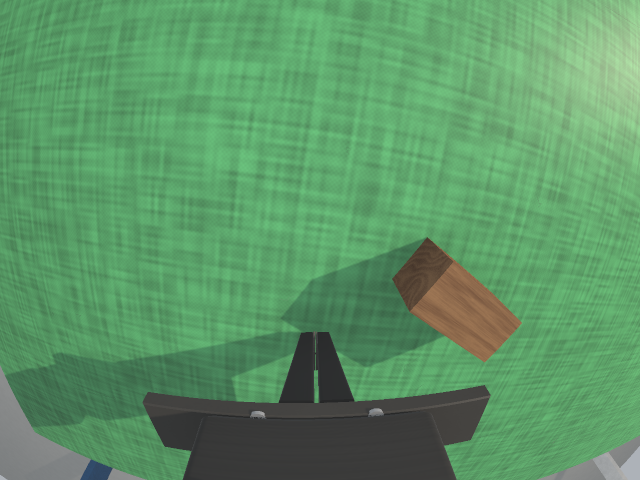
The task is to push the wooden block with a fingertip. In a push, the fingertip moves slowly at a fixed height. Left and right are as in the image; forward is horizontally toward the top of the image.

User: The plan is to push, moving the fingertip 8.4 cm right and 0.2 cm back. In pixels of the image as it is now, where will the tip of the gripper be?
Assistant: [485, 332]

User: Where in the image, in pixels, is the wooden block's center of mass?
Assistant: [458, 301]

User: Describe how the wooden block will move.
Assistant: It slides, and turns counterclockwise by about 20° (seen from above).

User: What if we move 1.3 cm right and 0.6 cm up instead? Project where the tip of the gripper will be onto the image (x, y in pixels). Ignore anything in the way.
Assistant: [344, 348]

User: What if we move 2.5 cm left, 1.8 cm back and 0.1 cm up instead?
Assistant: [261, 372]

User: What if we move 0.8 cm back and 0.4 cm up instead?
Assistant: [315, 359]

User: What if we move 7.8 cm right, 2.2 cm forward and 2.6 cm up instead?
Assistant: [515, 320]

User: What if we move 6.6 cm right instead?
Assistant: [455, 332]
